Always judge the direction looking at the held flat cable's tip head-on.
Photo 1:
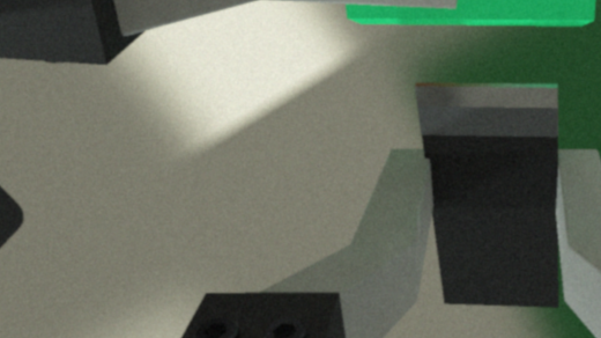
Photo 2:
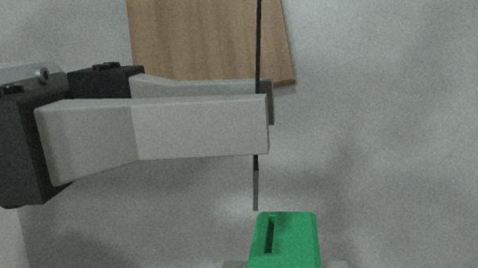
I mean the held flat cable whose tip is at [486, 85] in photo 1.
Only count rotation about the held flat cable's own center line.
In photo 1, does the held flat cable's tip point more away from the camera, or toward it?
Toward
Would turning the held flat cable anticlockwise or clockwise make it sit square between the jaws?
Anticlockwise
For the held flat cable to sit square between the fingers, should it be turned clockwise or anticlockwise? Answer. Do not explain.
Anticlockwise
